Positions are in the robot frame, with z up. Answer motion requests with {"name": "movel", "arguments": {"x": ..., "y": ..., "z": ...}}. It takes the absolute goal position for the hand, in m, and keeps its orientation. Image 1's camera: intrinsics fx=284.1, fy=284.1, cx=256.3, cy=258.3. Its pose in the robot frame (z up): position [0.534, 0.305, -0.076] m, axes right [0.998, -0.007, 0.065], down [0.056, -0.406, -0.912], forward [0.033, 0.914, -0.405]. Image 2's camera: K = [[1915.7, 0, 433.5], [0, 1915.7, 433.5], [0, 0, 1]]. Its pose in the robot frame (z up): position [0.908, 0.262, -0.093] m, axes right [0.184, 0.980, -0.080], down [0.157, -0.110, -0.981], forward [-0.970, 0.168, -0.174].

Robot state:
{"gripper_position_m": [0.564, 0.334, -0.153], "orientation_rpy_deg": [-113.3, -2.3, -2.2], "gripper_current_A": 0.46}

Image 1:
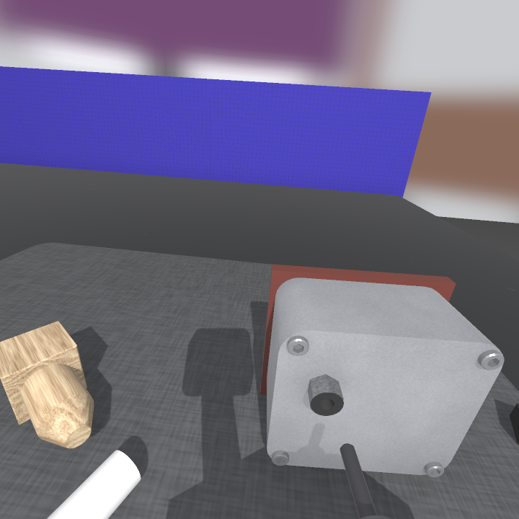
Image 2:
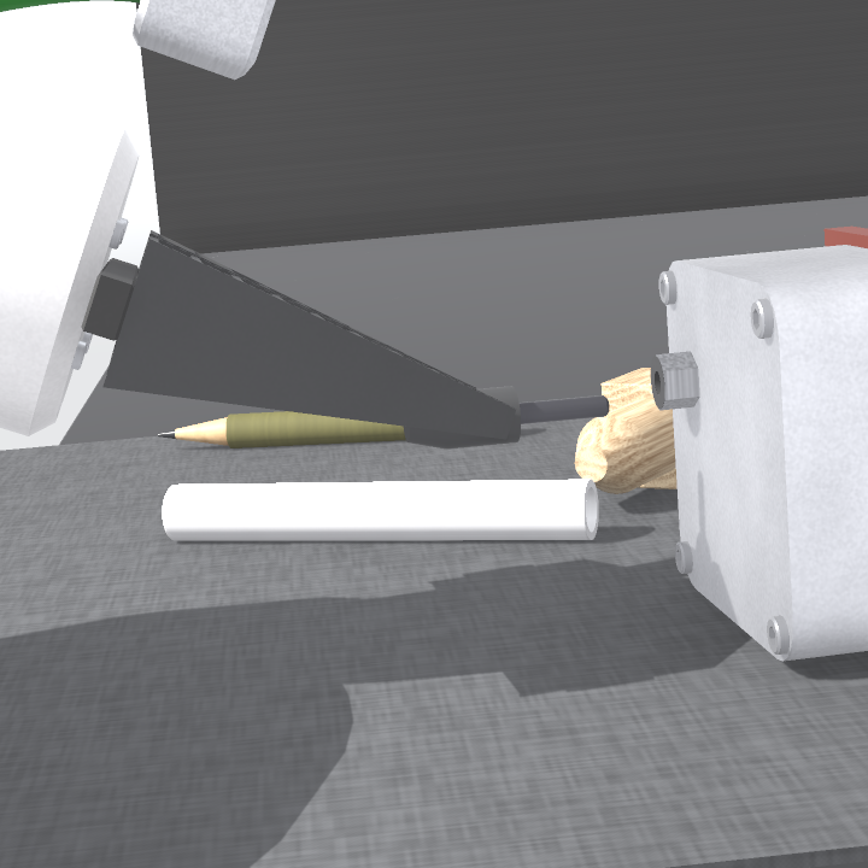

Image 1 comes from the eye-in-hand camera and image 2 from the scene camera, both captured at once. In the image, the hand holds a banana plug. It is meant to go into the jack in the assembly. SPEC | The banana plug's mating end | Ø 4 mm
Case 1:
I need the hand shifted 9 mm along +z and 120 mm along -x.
{"name": "movel", "arguments": {"x": 0.444, "y": 0.334, "z": -0.144}}
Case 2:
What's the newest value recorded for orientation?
[-113.3, -2.3, -2.2]
